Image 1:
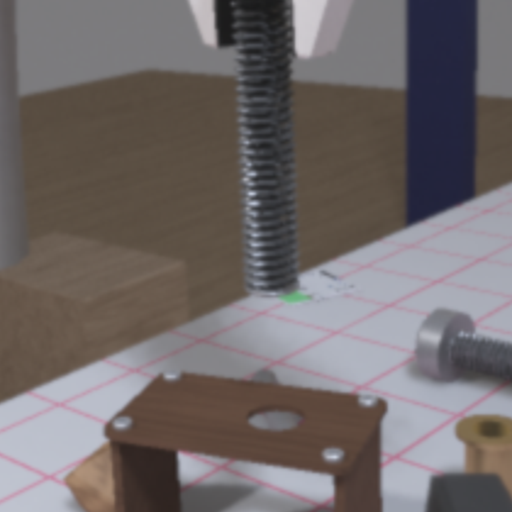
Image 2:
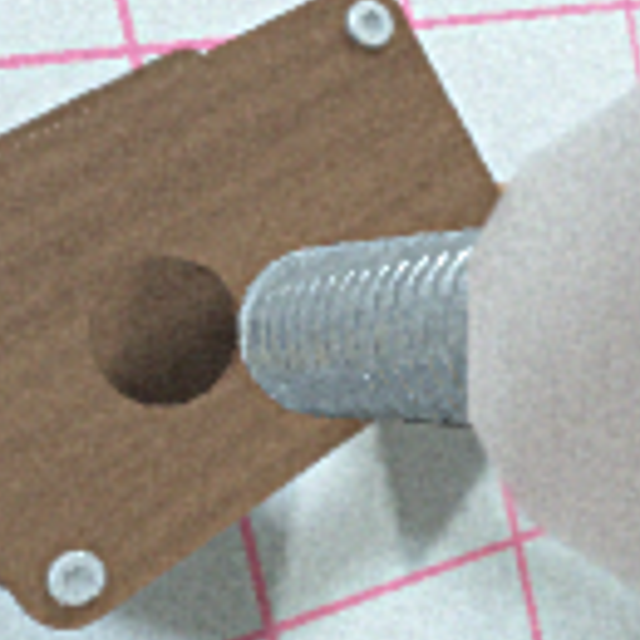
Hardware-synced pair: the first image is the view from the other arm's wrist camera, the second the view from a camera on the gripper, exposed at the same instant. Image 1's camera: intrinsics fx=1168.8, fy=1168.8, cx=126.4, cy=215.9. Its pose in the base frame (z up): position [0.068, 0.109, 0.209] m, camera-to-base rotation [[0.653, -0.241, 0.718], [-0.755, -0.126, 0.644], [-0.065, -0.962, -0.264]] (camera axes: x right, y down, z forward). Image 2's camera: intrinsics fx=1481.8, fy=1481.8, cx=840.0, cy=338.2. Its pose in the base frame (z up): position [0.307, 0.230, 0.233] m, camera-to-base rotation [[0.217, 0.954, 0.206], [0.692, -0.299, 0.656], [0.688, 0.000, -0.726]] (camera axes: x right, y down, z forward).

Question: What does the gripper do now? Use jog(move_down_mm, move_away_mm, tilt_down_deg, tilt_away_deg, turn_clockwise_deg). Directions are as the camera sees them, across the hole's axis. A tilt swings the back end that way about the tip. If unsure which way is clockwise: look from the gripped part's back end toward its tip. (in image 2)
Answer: jog(0.0, 0.1, 0, 0, 0)
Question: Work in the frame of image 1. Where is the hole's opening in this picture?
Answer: (276, 417)
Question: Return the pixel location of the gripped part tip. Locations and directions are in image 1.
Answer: (272, 288)
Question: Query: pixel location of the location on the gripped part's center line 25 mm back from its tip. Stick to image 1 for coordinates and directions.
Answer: (268, 202)
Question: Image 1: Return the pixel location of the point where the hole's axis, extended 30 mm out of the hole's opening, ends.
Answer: (272, 319)
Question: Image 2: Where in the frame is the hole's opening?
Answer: (168, 332)
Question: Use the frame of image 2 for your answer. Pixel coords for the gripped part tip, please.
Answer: (319, 331)
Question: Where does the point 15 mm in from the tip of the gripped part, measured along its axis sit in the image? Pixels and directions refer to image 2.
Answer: (395, 329)
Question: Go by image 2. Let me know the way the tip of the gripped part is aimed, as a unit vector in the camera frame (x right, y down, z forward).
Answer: [-0.69, 0.00, 0.73]
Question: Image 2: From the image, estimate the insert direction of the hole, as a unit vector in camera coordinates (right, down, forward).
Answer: [-0.69, 0.00, 0.73]
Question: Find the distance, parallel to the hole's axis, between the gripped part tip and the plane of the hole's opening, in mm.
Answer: 39 mm
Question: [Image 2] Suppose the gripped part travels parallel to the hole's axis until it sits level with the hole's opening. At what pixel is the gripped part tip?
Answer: (167, 332)
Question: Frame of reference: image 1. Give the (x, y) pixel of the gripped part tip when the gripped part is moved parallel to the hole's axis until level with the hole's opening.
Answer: (276, 417)
